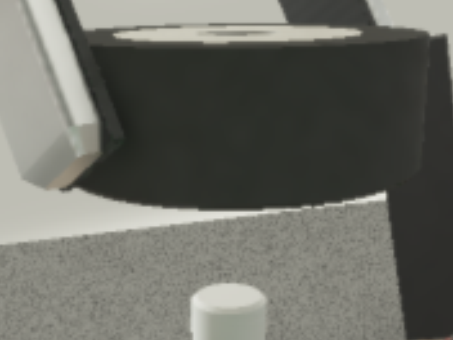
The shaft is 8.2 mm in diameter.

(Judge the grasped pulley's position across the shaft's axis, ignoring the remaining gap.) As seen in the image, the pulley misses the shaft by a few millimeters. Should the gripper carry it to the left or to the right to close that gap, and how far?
To the left, 1.0 mm
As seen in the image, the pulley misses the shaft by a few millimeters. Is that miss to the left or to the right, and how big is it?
To the right, 1.0 mm
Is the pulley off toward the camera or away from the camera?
away from the camera
